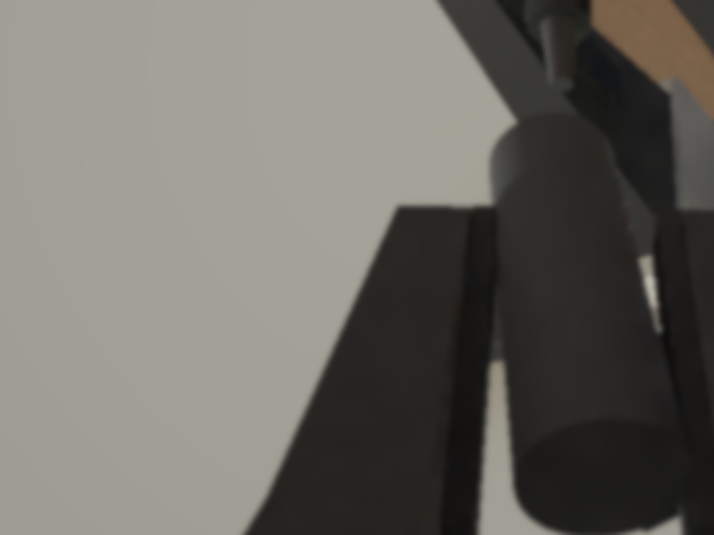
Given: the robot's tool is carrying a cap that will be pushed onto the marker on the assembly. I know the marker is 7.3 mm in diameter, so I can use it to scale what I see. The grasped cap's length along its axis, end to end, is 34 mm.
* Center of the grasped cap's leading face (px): (550, 163)
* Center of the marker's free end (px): (561, 85)
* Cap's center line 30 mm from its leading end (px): (593, 427)
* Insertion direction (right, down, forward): [0.02, -0.81, 0.58]
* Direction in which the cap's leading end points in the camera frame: [-0.04, -0.50, 0.86]
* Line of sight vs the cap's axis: 36°
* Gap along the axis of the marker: 9.1 mm
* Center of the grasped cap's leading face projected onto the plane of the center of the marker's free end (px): (548, 81)
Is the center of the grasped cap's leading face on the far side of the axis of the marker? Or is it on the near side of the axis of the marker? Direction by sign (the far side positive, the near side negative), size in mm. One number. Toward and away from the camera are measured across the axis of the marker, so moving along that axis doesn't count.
-0.7
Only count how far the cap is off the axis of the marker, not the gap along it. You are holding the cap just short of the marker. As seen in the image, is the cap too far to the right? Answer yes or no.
No
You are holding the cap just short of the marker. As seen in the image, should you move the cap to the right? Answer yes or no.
Yes
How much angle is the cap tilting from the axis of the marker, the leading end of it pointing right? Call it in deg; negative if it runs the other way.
-5
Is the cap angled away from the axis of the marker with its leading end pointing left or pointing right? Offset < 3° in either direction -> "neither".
Left
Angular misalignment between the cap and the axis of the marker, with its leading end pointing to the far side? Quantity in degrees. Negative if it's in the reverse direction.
+24
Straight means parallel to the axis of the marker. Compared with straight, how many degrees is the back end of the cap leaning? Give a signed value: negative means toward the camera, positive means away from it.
-24°
